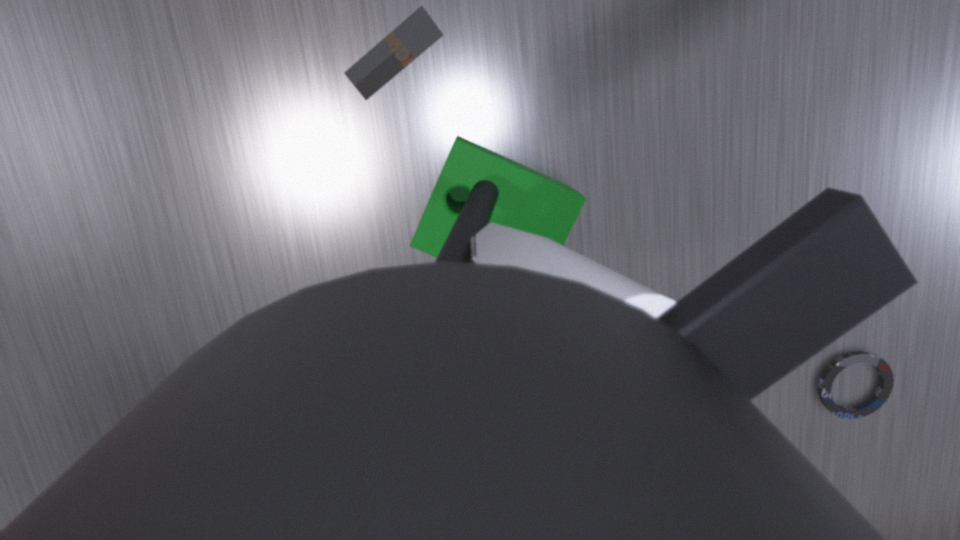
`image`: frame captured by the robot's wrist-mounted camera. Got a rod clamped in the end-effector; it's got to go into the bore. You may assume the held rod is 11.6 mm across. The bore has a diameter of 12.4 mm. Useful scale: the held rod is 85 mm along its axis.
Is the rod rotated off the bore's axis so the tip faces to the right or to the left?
right

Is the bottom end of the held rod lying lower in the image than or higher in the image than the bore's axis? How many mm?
higher, 5.2 mm

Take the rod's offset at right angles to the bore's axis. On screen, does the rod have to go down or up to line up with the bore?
Down

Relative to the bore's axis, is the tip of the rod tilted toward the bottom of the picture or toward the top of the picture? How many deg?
up, 10 degrees

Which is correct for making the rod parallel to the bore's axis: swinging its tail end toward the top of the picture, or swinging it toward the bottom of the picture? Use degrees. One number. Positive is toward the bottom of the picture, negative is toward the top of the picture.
-10
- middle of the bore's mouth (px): (459, 200)
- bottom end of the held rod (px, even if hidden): (485, 192)
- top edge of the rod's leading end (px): (485, 180)
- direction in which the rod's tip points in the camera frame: [0.14, -0.43, 0.89]

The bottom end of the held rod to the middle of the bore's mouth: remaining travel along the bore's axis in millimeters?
Unclear when looking along the axis: probably 4 to 30 mm. A look from the side would settle it.
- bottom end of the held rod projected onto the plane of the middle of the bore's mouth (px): (484, 189)
